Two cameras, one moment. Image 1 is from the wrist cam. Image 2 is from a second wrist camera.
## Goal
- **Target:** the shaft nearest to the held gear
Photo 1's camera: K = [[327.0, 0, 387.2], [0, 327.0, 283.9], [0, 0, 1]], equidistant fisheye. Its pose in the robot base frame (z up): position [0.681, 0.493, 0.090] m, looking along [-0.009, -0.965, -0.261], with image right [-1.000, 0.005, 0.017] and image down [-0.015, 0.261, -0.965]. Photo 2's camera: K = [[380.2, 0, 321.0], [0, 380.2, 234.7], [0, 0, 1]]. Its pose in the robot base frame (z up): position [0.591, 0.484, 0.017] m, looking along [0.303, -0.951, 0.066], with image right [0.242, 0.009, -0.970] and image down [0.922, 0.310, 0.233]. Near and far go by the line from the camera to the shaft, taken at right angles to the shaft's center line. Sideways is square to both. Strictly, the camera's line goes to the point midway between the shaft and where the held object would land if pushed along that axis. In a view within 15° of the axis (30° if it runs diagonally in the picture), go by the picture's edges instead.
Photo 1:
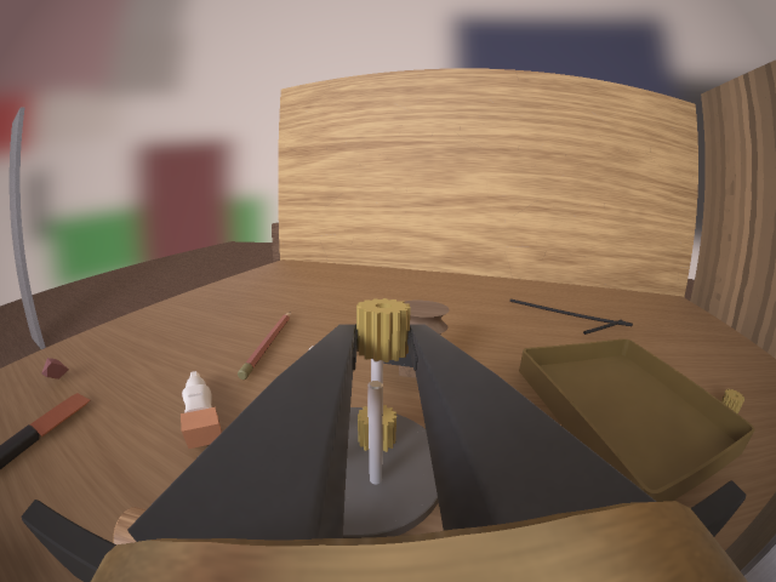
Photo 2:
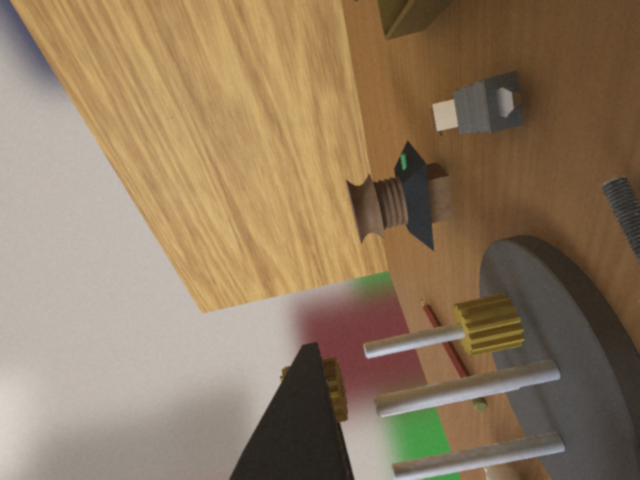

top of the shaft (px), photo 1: (375, 383)
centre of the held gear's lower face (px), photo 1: (382, 351)
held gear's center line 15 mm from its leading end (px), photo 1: (383, 315)
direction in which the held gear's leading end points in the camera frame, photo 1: [-0.02, 0.97, 0.22]
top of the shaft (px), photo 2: (375, 406)
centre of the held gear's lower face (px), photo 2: (341, 388)
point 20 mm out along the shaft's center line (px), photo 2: (316, 418)
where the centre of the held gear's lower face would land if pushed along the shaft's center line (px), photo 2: (370, 381)
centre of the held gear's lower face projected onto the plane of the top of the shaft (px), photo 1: (382, 372)

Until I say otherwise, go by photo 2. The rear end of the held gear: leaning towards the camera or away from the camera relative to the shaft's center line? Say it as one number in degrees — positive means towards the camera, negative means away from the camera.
-2

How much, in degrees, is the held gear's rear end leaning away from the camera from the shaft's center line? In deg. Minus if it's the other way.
2

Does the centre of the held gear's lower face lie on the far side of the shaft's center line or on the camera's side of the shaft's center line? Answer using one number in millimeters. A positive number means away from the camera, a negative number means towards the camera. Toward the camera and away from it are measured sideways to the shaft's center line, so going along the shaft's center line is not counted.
4.6

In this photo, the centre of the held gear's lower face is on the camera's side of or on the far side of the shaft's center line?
far side

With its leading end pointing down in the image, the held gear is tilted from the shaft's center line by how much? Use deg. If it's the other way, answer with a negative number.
2

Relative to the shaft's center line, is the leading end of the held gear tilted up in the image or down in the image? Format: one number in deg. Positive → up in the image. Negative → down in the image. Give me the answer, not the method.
-2
